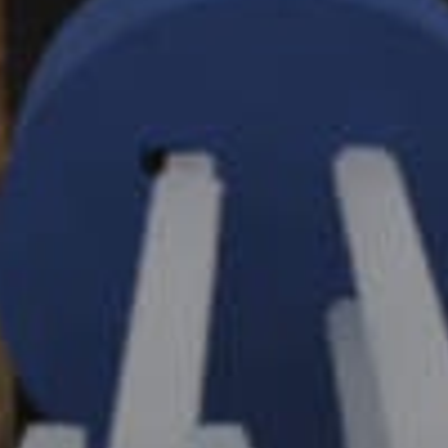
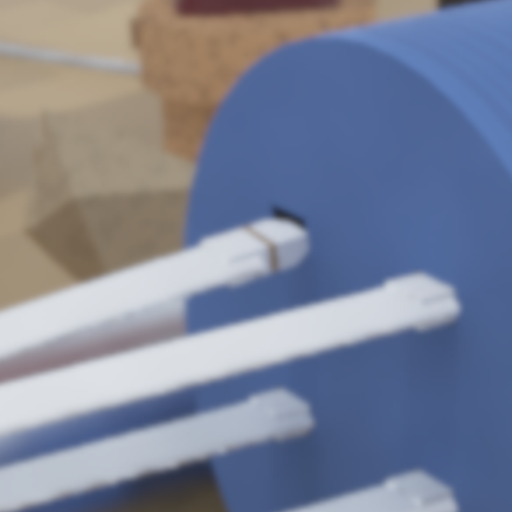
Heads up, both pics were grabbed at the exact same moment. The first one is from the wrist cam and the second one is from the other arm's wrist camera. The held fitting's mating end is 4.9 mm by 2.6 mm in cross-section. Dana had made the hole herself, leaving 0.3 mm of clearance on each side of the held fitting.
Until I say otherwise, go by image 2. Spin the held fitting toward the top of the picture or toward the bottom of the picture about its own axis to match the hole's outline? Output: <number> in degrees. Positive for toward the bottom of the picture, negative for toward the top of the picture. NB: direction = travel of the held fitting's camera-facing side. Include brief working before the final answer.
Across its tip, its midline runs from [297, 228] to [299, 244]
Matched to the hole, that would run from [297, 227] to [299, 245]
So it's rolled about 2° toward the bottom of the picture
Answer: -2
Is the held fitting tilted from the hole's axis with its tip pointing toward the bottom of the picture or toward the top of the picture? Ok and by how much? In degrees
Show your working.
Tip at [298, 236]
20 mm back along its center line: [96, 304]
If it were straight, that would be at [98, 284]
The difference has a component of 18.4 px toward the bottom of the picture
At about 11.69 px/mm, that's 18.4 / 11.69 = 1.6 mm
Its rear end leans asin(1.6 / 20) = 5° that way, so its tip points toward the top of the picture
Answer: Up, 5°
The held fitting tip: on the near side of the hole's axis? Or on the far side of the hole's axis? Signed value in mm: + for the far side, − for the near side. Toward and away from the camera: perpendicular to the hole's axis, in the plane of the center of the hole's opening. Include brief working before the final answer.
Image 2: tip at [298, 236], hole at [289, 228]
Image 1: tip at [191, 161], hole at [165, 160]
Let g be the gap along the axis, d the offset away from image 2's camera, and s the offset downward in image 2
s ≈ 0.9 mm
In image 2 it looks -0.6 mm out along the axis: 0.86 g + 0.5 d = -0.6
In image 1 it looks 2.9 mm across the axis (right is positive): -0.9 d + 0.43 s = 2.9
Solving: g = 0.9 mm, d = -2.8 mm
Answer: -2.8
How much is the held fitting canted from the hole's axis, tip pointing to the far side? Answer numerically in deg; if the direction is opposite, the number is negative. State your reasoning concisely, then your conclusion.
If it were straight, the held fitting would be seen about 60° from end-on
It's seen about 65° from end-on
Its rear end leans 65 - 60 = 5° to the far side, so its tip points to the near side
Answer: -5
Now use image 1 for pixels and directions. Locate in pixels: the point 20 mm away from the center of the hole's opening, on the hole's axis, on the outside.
[161, 227]
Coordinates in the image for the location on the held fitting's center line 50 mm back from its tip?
[156, 415]
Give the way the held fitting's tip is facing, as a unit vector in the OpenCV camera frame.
[0.09, -0.39, 0.92]
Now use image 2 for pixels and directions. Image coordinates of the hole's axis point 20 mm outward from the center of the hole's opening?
[92, 275]
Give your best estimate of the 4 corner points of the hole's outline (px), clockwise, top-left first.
[272, 204], [305, 220], [306, 253], [273, 237]
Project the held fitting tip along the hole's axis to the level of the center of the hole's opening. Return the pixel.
[306, 234]
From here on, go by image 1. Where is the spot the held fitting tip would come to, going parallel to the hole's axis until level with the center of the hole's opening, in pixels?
[191, 158]
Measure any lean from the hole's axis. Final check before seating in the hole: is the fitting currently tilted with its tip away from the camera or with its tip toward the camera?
It is tilted with its tip 6° toward the camera.
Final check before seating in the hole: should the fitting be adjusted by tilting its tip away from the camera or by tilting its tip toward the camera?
It should be adjusted by tilting its tip 6° away from the camera.
